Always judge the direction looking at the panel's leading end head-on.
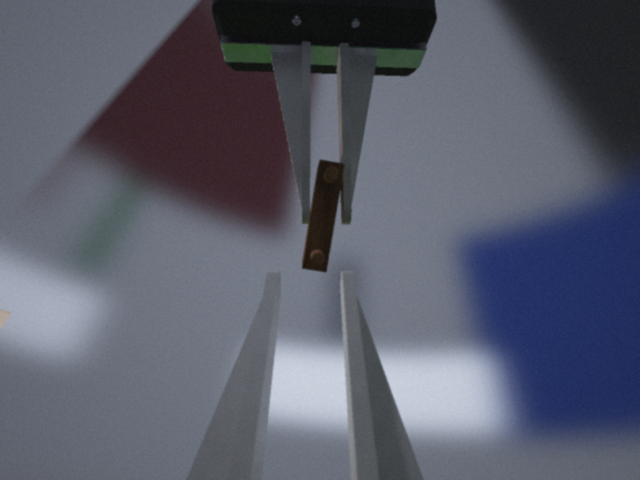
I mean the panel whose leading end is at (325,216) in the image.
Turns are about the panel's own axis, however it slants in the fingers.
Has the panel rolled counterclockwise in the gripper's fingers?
no
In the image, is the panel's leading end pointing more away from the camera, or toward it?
toward
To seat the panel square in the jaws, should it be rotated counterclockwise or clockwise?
counterclockwise
